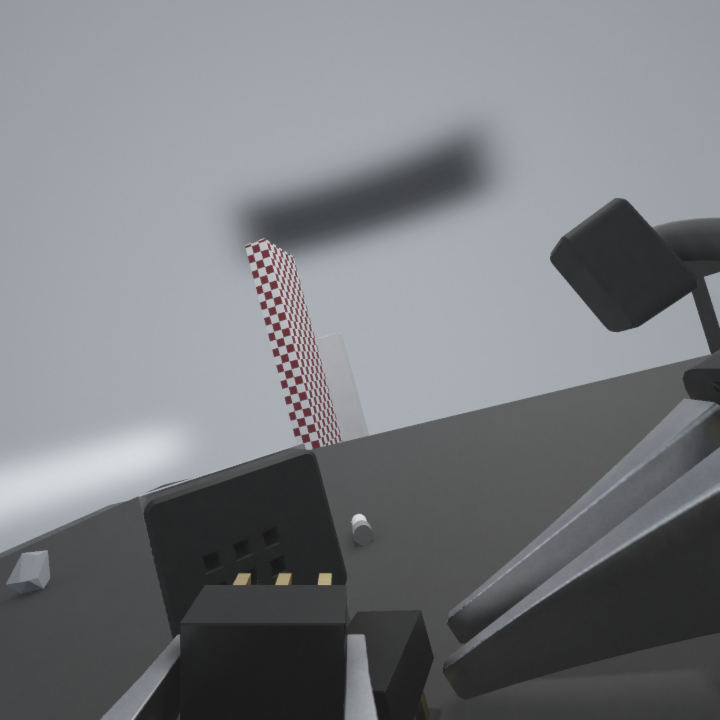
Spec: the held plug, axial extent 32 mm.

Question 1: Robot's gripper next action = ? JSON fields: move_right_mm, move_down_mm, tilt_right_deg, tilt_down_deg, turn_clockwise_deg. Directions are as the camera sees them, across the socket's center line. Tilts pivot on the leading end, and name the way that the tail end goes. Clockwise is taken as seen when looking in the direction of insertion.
{"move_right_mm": -1.2, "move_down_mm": 2.9, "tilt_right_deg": 24, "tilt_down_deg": -10, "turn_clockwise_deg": -14}
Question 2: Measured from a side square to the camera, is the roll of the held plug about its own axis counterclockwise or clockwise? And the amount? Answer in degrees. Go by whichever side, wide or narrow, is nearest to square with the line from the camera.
Counterclockwise, 16°
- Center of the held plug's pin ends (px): (285, 599)
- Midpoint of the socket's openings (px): (246, 564)
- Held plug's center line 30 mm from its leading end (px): (264, 672)
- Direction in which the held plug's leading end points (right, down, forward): [0.00, 0.00, 1.00]
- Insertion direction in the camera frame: [-0.42, 0.16, 0.89]
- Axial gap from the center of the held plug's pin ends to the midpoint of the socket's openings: 52 mm
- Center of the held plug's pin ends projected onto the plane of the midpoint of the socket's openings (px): (249, 556)
